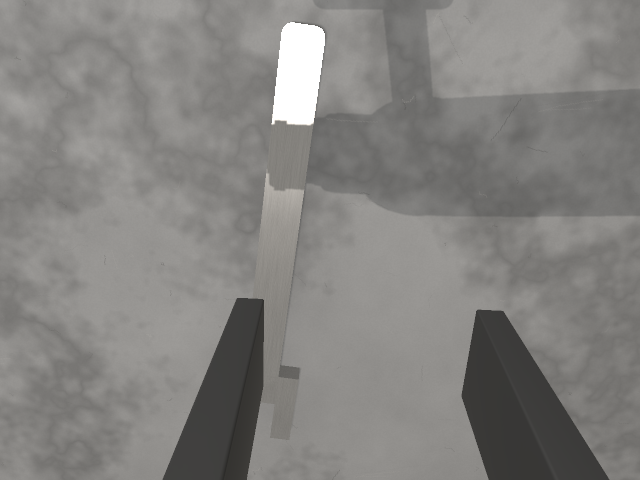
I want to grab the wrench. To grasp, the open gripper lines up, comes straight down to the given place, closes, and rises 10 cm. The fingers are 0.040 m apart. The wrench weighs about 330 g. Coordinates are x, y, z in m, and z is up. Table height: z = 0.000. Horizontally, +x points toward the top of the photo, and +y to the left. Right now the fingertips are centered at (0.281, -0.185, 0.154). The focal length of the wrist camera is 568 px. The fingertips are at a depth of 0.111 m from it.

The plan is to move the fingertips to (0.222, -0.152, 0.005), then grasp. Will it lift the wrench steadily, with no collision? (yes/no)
yes

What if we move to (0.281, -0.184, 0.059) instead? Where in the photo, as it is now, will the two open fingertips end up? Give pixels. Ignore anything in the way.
(291, 191) and (405, 197)

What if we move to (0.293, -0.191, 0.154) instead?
(290, 291) and (504, 302)

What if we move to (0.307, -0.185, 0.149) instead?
(261, 213) and (477, 223)
